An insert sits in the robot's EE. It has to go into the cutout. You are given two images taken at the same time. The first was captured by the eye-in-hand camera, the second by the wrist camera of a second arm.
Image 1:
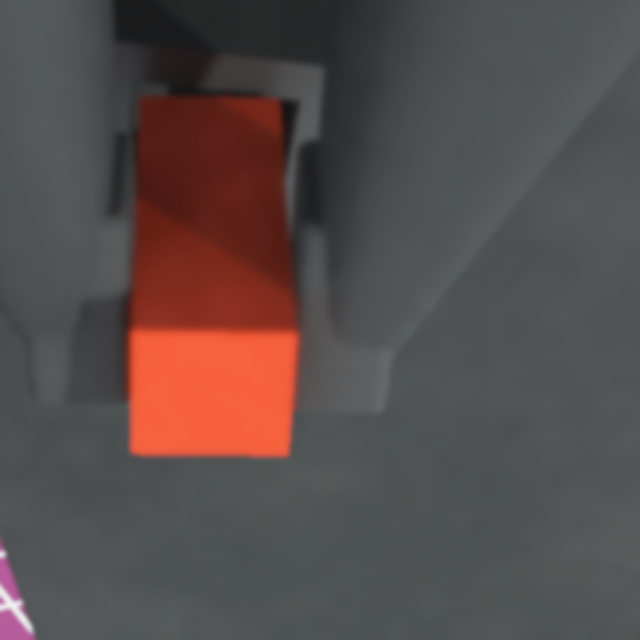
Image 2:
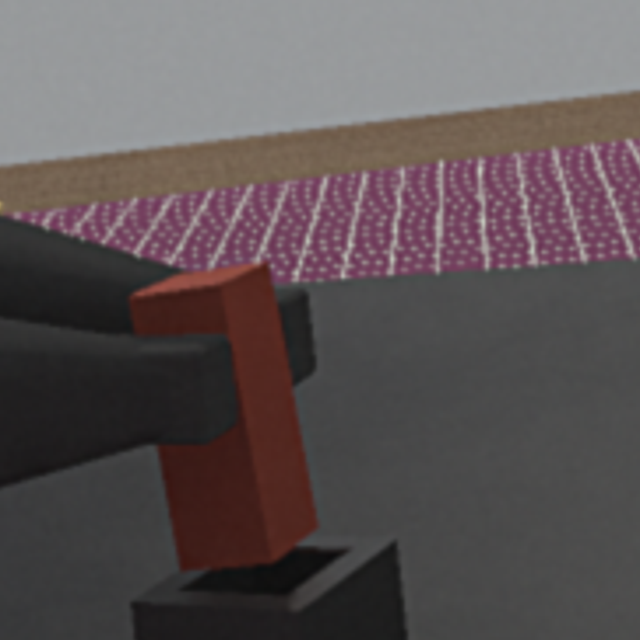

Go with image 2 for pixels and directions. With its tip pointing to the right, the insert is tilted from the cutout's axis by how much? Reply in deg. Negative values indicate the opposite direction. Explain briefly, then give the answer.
Tip at (250, 549)
20 mm back along its center line: (215, 361)
If it were straight, that would be at (229, 361)
The difference has a component of 14.3 px to the left
At about 9.82 px/mm, that's 14.3 / 9.82 = 1.5 mm
Its tail end leans asin(1.5 / 20) = 4° that way, so its tip points to the right
Final answer: 4

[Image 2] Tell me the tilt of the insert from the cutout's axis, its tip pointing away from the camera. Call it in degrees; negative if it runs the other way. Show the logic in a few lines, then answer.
Tip at (250, 549)
20 mm back along its center line: (215, 361)
If it were straight, that would be at (229, 361)
The difference has a component of 3.6 px further from the camera
At about 2.31 px/mm, that's 3.6 / 2.31 = 1.6 mm
Its tail end leans asin(1.6 / 20) = 5° that way, so its tip points nearer to the camera
Final answer: -5

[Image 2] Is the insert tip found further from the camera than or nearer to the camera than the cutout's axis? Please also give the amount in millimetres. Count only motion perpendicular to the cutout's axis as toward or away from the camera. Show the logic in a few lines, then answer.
Image 2: tip at (250, 549), cutout at (266, 569)
Image 1: tip at (208, 156), cutout at (207, 156)
Let g be the gap along the axis, d the offset away from image 2's camera, and s the offset to the right in image 2
s ≈ -1.4 mm
In image 2 it looks 2.2 mm out along the axis: 0.95 g + 0.32 d = 2.2
In image 1 it looks 0.1 mm across the axis (right is positive): 0.87 d + 0.5 s = 0.1
Solving: g = 2.0 mm, d = 0.9 mm
Final answer: further, 0.9 mm

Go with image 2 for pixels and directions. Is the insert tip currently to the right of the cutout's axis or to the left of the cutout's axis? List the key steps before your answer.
Tip at (250, 549), cutout at (266, 569)
Gap along the axis ≈ 2.0 mm
Pushed straight in, it lands at (252, 568)
Its miss has a component of 13.9 px to the left
Scale that way ≈ 9.83 px/mm
Offset = 13.9 / 9.83 = 1.4 mm
Final answer: left

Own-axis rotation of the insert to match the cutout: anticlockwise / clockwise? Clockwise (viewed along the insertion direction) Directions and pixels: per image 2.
clockwise

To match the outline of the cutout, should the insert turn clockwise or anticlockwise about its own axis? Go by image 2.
clockwise
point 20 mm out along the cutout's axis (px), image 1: (200, 331)
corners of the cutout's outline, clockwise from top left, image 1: (138, 86), (294, 104), (271, 222), (125, 206)
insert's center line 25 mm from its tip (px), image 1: (211, 358)
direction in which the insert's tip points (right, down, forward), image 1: [-0.04, -0.69, 0.73]
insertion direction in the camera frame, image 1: [0.00, -0.75, 0.66]
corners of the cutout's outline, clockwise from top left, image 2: (183, 588), (248, 545), (347, 549), (285, 594)
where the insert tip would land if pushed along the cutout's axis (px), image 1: (208, 140)

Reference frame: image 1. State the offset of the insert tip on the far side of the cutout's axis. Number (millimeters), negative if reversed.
-1.7

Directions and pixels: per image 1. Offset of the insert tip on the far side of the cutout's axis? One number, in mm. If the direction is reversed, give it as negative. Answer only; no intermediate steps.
-1.7
